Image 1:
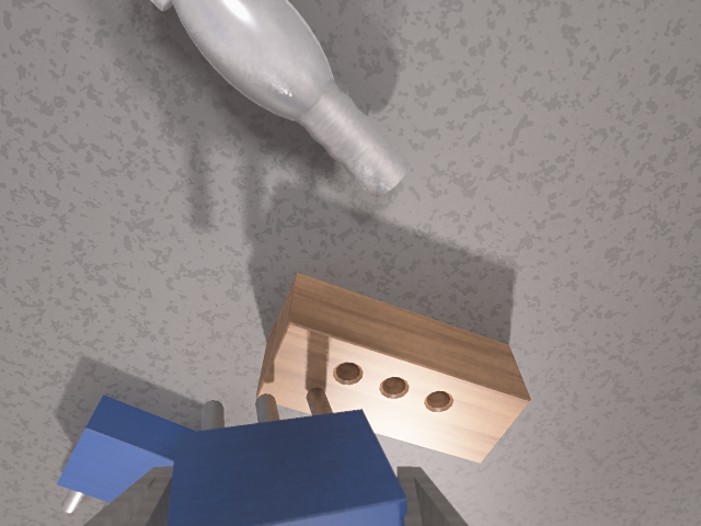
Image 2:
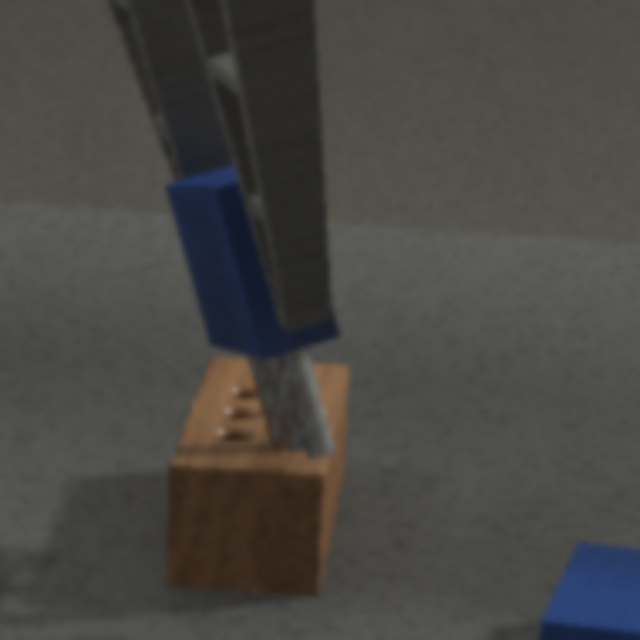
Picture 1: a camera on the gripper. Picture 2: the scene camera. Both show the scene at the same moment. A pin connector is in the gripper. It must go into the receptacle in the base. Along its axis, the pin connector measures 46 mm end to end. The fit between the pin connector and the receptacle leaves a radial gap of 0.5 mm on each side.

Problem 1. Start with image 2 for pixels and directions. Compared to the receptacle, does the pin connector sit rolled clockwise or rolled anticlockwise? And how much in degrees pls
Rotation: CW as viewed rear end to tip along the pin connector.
21° anticlockwise
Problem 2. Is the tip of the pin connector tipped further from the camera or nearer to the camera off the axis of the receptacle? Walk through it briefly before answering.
If it were straight, the pin connector would be seen about 72° from end-on
It's seen about 81° from end-on
Its rear end leans 81 - 72 = 9° further from the camera, so its tip points nearer to the camera
So: Nearer
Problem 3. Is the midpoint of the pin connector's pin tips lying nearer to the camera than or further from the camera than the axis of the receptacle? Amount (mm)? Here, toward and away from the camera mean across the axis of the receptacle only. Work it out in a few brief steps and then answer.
Image 2: tip at [303, 448], receptacle at [242, 413]
Image 1: tip at [265, 402], receptacle at [394, 387]
Let g be the gap along the axis, d the offset away from image 2's camera, and s the offset to the right in image 2
s ≈ 10.4 mm
In image 2 it looks -5.3 mm out along the axis: 0.95 g + 0.31 d = -5.3
In image 1 it looks -30.4 mm across the axis (right is positive): 0.91 d - 0.42 s = -30.4
Solving: g = 3.8 mm, d = -28.6 mm
So: 28.6 mm nearer
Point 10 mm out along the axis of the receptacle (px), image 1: [397, 419]
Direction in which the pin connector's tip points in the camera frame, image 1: [-0.24, -0.27, 0.93]
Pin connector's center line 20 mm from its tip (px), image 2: [270, 330]
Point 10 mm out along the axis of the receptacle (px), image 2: [244, 357]
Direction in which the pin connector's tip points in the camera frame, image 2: [0.25, 0.95, 0.19]
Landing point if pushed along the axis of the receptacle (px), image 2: [302, 469]
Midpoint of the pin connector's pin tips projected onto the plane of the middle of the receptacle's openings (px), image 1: [267, 391]
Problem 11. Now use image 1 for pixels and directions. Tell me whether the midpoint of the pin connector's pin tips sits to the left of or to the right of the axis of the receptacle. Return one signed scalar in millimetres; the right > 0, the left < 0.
-30.4
